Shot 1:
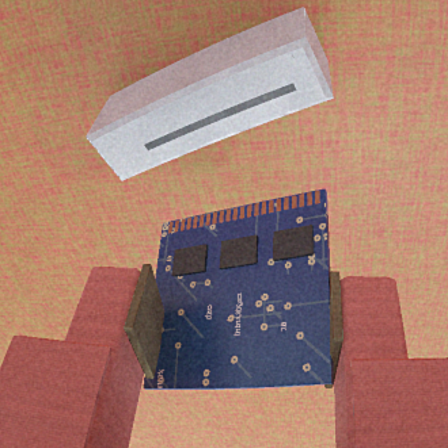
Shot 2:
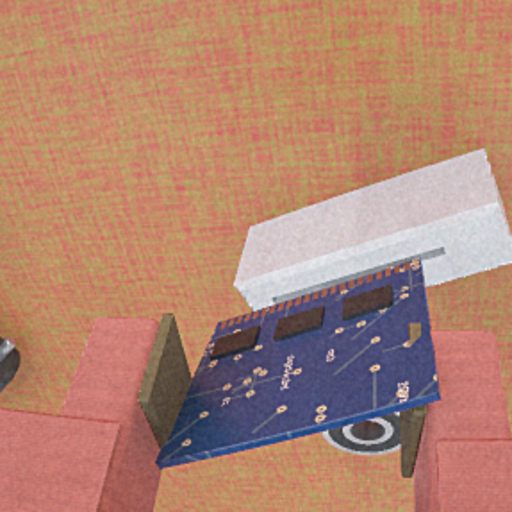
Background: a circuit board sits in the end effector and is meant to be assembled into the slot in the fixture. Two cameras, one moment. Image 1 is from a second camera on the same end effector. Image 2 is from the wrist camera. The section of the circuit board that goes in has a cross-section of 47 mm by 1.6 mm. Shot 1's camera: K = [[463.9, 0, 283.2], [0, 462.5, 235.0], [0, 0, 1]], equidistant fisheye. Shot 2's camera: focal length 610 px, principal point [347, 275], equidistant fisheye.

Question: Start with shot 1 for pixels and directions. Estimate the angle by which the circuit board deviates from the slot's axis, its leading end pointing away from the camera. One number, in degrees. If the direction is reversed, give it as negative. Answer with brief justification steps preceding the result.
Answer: Leading end at [238, 207]
30 mm back along its center line: [232, 319]
If it were straight, that would be at [228, 302]
The difference has a component of 20.3 px further from the camera
At about 2.51 px/mm, that's 20.3 / 2.51 = 8.1 mm
Its back end leans asin(8.1 / 30) = 16° that way, so its leading end points nearer to the camera
Answer: -16

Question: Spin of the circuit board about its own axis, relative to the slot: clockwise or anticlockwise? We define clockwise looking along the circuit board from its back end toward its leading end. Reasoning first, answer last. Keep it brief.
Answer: Across its leading end, its midline runs from [165, 223] to [324, 189]
Matched to the slot, that would run from [167, 224] to [323, 188]
So it's rolled about 2° clockwise
Answer: clockwise

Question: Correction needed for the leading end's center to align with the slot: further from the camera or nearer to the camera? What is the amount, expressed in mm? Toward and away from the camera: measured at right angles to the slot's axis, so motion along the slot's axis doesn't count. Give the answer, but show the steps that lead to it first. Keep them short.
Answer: Shot 1: leading end at [238, 207], slot at [215, 117]
Shot 2: leading end at [316, 294], slot at [355, 277]
Let g be the gap along the axis, d the offset away from shot 1's camera, and s the offset to the right in shot 1
s ≈ 10.5 mm
In shot 1 it looks 21.0 mm out along the axis: 0.54 g + 0.84 d - 0.06 s = 21.0
In shot 2 it looks 4.2 mm out along the axis: 0.67 g - 0.73 d - 0.14 s = 4.2
Solving: g = 21.5 mm, d = 11.9 mm
Answer: nearer, 11.9 mm

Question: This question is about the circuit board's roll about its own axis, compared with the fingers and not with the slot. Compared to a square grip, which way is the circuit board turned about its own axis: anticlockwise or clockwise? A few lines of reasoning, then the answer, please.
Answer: Across its leading end, its midline runs from [165, 223] to [324, 189]
Square in the fingers, that would run from [152, 207] to [328, 208]
So it's rolled about 22° anticlockwise
Answer: anticlockwise

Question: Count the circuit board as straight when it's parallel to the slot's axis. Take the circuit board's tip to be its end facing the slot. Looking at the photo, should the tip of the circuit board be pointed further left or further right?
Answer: It should be pointed further right.

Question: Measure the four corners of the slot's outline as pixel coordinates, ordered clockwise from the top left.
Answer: [143, 144], [293, 82], [296, 90], [148, 150]

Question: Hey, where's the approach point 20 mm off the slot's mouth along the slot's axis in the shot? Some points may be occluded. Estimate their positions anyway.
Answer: [204, 161]

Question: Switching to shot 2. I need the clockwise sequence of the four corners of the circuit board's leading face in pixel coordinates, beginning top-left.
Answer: [219, 321], [418, 258], [420, 264], [222, 327]

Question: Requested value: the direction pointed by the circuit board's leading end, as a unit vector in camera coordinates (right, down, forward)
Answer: [0.05, -0.43, 0.90]

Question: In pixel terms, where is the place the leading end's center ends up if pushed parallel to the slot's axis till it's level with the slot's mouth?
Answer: [323, 232]

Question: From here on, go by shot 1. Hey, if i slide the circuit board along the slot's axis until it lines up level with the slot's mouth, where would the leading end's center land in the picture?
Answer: [245, 157]

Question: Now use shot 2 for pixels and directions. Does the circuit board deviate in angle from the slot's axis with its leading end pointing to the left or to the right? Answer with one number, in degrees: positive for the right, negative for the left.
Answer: 1

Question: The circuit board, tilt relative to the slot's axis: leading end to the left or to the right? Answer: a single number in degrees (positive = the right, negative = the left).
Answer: 1
